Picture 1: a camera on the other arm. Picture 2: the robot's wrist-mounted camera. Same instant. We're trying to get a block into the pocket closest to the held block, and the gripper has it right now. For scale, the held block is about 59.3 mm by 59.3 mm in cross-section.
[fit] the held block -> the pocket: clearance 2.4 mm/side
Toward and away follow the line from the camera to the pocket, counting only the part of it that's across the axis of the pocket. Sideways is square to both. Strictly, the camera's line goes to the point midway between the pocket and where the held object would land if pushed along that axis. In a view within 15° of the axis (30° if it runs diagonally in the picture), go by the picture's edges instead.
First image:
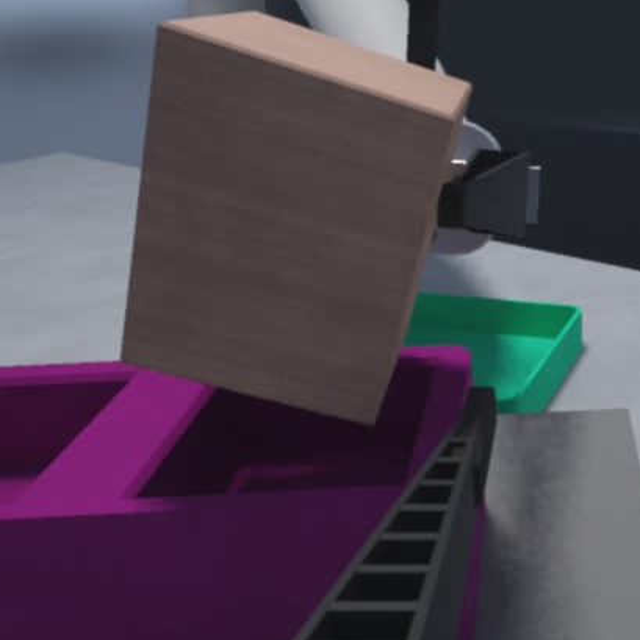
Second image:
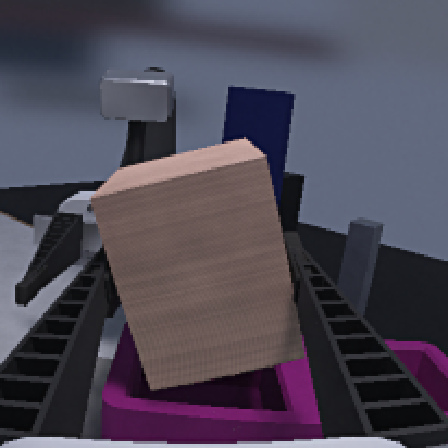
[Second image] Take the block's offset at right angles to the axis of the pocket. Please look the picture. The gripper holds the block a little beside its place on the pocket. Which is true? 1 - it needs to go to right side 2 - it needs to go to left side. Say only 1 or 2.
2
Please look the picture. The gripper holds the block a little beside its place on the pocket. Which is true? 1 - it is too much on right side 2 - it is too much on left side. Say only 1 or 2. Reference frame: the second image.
1
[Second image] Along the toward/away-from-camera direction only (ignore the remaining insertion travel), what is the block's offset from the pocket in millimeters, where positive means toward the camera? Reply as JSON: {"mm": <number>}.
{"mm": 8}
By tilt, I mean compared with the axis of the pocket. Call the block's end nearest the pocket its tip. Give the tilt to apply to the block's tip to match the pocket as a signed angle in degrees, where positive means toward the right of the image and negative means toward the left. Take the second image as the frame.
-20°
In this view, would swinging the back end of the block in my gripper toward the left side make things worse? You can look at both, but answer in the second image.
Yes
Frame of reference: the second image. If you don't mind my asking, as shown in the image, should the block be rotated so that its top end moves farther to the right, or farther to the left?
Its top end should move 20° farther to the right.
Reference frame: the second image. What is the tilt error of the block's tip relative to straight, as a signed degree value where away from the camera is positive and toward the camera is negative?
+4°
